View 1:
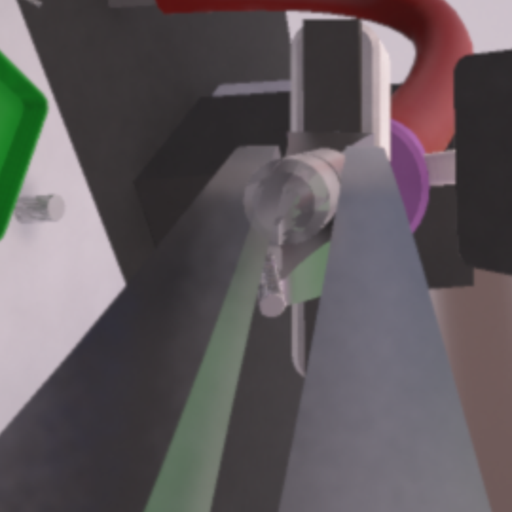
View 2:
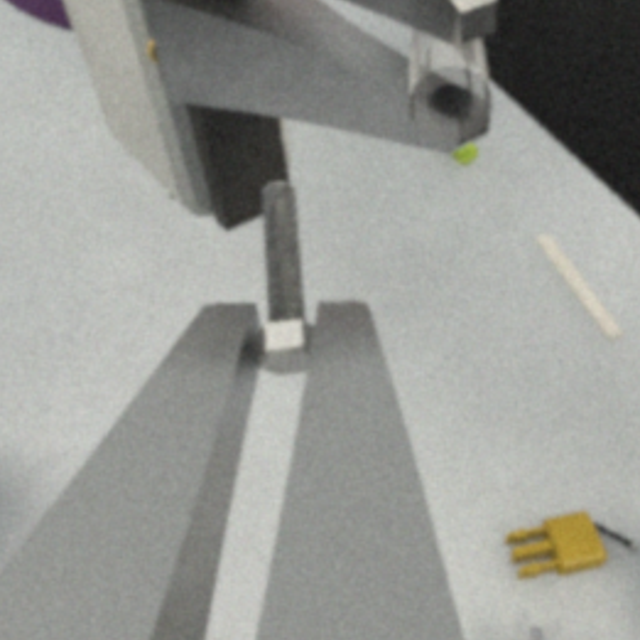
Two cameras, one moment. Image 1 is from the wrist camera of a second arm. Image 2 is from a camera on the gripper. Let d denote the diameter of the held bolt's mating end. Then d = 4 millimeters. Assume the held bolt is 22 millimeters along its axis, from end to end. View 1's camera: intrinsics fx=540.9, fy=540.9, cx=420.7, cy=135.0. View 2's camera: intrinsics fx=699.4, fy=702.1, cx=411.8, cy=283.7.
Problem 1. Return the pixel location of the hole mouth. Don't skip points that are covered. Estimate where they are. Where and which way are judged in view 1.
(324,179)
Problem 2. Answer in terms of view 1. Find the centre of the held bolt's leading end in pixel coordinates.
(272,305)
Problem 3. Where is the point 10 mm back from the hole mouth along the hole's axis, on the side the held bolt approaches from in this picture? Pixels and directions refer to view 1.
(335,173)
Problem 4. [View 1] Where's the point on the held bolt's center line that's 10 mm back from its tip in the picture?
(267,279)
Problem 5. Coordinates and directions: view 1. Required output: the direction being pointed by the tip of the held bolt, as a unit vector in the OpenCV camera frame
[0.34, 0.16, -0.93]
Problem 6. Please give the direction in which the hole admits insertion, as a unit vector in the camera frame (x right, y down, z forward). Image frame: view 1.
[0.00, 0.02, -1.00]
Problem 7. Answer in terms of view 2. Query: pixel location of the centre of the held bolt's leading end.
(279,191)
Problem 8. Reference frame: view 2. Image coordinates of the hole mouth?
(450,105)
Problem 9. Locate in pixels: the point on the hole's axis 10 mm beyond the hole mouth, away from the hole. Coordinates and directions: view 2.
(453,153)
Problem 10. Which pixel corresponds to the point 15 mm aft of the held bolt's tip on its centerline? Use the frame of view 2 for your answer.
(286,306)
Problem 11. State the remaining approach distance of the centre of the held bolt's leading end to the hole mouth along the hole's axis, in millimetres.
3.2 mm
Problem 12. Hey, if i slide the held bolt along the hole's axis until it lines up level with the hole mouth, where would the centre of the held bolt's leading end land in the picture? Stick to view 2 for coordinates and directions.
(283,176)
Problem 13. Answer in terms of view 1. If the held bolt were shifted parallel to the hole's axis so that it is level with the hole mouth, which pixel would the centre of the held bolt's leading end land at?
(266,312)
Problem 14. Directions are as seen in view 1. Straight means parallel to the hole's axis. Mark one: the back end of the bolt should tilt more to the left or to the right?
right
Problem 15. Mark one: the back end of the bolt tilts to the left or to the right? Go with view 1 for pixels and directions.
left
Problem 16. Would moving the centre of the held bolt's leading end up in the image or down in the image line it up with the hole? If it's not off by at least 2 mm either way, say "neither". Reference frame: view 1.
up
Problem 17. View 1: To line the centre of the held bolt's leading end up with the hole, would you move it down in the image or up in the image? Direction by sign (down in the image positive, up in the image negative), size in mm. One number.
-19.9
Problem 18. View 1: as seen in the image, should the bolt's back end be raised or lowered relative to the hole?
it should be lowered.
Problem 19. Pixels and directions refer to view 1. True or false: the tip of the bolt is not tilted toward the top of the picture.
True
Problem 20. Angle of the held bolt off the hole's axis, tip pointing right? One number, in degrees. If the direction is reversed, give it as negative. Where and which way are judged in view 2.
-11.1
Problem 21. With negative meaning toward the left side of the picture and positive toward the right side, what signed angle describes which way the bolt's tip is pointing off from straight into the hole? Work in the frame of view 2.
-11.1°
